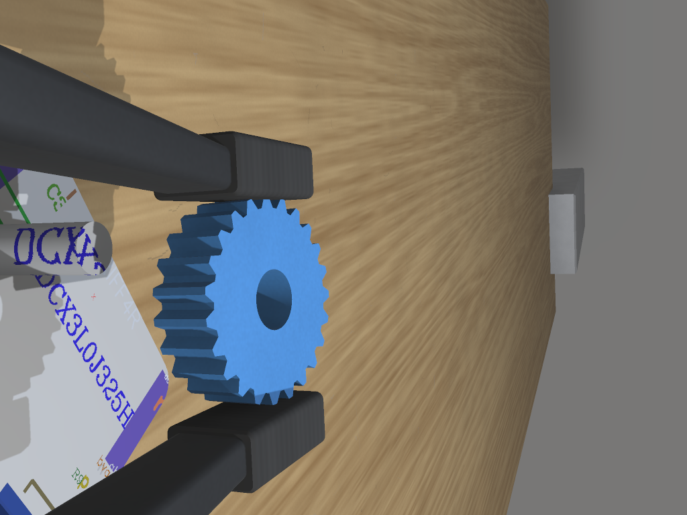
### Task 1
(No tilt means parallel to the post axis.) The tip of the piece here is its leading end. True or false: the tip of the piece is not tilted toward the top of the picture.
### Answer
True

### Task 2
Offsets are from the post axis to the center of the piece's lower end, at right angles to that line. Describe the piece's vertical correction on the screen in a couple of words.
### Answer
Move it up

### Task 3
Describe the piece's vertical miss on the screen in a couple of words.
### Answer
Too far down

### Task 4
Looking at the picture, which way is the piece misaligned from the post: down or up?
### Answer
Down

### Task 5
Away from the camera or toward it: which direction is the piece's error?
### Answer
Away from the camera.

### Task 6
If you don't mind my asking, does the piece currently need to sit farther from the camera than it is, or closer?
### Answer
closer

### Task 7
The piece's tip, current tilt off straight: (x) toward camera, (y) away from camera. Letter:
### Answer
y

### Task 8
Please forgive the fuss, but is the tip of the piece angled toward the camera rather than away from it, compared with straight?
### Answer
No
